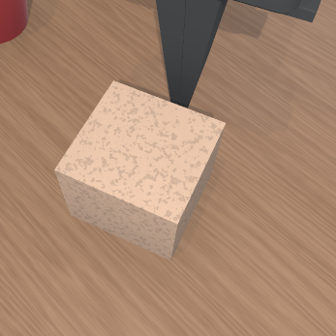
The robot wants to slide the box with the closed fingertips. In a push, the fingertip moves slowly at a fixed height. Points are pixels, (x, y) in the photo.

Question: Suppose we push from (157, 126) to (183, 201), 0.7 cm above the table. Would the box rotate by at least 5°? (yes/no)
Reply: yes

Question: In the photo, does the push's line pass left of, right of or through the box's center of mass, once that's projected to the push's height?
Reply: Right of it

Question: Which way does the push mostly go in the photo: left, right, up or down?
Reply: down
